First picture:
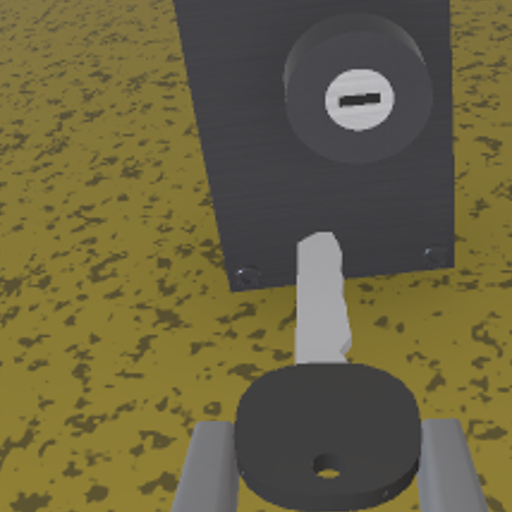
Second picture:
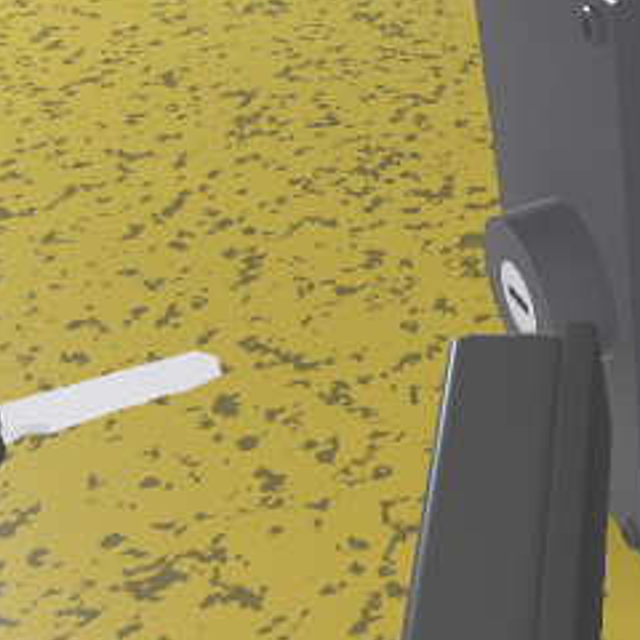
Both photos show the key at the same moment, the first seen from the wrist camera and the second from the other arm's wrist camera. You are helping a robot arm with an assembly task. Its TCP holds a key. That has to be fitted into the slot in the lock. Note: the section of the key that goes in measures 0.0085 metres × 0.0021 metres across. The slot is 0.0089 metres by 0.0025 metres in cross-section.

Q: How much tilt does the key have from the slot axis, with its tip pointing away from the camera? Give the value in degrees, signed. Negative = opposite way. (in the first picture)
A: 1

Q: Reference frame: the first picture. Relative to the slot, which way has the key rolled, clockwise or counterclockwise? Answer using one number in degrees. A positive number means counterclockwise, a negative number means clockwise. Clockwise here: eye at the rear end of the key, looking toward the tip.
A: -5
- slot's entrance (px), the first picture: [359, 99]
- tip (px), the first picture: [324, 238]
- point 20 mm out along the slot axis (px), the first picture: [369, 142]
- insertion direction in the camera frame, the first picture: [-0.06, -0.70, 0.71]
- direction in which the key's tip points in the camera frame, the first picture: [-0.01, -0.70, 0.72]
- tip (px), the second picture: [218, 365]
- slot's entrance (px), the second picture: [518, 299]
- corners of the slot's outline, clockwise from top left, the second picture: [507, 281], [528, 306], [529, 317], [509, 293]
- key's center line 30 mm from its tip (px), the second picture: [24, 420]
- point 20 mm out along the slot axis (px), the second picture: [412, 335]
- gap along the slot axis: 50 mm
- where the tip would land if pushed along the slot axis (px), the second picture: [495, 274]
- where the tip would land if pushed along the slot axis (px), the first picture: [309, 107]

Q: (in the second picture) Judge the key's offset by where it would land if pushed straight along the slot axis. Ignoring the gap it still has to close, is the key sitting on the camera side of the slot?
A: No

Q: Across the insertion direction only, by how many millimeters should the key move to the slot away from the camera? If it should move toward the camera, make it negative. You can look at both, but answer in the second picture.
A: -9 mm
